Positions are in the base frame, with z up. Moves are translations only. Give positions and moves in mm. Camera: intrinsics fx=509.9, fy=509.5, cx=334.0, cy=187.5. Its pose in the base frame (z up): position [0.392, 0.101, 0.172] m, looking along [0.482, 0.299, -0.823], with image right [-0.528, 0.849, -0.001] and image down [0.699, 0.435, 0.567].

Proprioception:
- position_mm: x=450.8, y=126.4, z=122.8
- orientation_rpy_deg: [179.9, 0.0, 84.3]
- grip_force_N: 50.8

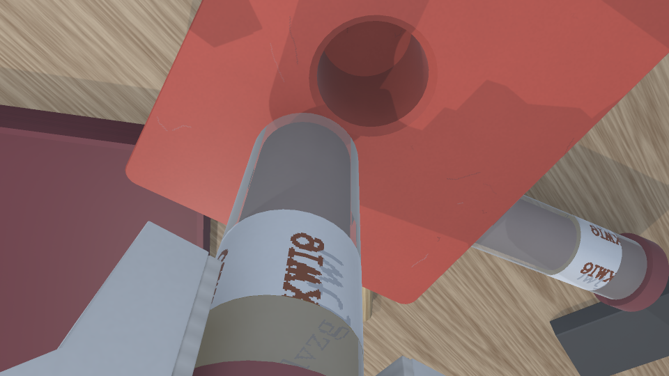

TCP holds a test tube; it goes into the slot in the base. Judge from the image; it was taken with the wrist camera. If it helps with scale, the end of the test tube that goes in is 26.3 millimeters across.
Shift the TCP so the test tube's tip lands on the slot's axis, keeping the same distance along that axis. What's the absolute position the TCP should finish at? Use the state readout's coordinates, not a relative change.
x=427.4, y=131.4, z=122.8
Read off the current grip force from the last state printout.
50.8 N
